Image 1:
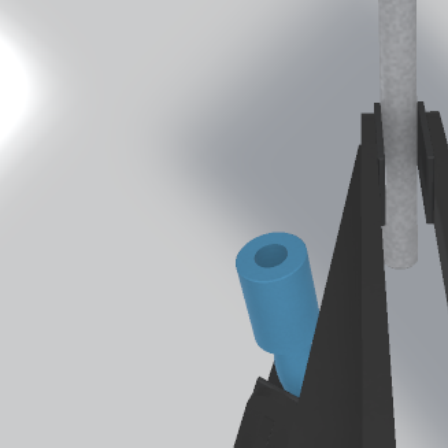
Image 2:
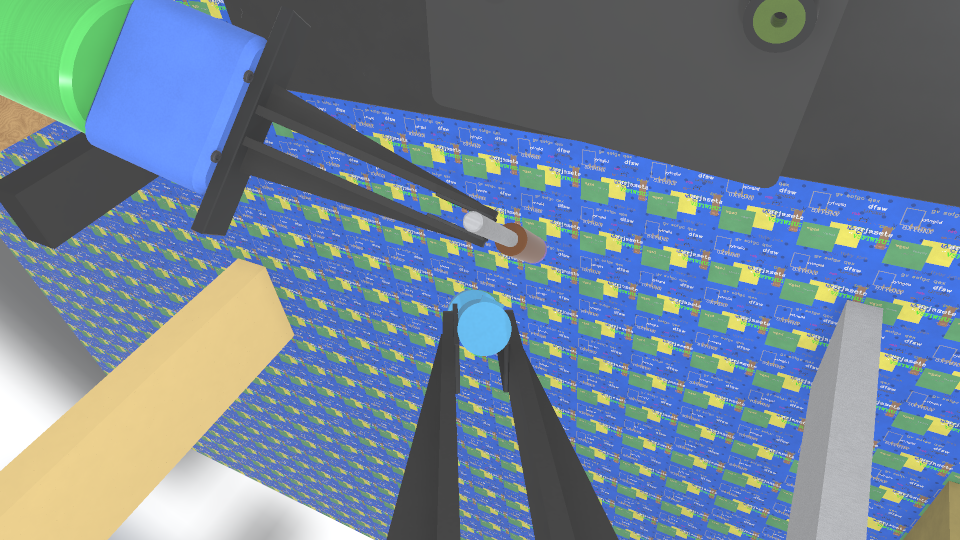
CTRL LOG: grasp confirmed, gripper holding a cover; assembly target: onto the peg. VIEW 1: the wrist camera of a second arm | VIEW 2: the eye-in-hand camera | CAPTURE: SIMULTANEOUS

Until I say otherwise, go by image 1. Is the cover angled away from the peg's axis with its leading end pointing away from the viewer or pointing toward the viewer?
toward
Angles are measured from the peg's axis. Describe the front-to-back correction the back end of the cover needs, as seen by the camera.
Leaning toward the camera
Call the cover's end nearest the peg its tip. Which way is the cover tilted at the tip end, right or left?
Left
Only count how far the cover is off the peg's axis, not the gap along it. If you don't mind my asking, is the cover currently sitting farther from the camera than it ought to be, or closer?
farther
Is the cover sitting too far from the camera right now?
Yes
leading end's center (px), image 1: (271, 255)
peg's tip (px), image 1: (400, 262)
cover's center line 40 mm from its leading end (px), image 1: (298, 373)
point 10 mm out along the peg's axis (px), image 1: (400, 304)
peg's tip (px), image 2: (472, 221)
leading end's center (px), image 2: (471, 313)
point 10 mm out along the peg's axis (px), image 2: (465, 218)
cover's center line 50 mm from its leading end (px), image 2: (478, 322)
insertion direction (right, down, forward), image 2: [0.23, 0.04, 0.97]
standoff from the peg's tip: 4.5 mm
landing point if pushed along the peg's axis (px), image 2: (474, 312)
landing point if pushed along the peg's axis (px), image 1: (270, 237)
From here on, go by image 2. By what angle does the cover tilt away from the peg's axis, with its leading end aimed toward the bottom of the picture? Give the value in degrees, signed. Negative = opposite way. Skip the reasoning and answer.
-1
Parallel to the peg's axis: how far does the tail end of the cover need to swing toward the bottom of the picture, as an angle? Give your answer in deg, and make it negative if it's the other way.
-1
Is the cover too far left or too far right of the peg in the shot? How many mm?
Right, 0.8 mm
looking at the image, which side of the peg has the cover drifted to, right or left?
right
